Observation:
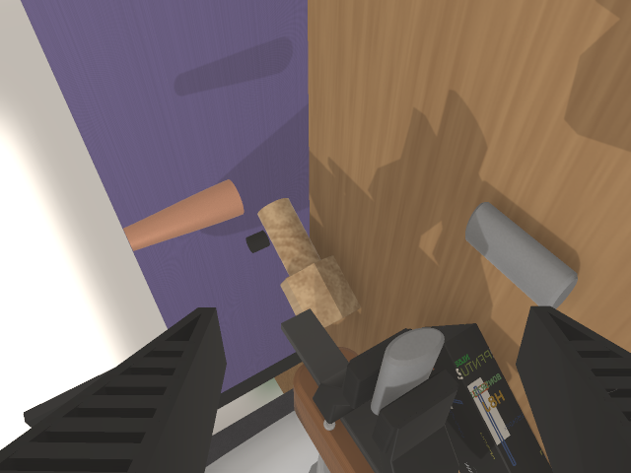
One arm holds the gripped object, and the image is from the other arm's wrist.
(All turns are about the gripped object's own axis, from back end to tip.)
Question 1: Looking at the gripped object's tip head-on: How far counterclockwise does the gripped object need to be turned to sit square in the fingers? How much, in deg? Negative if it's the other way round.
5
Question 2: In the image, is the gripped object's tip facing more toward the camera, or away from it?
Toward
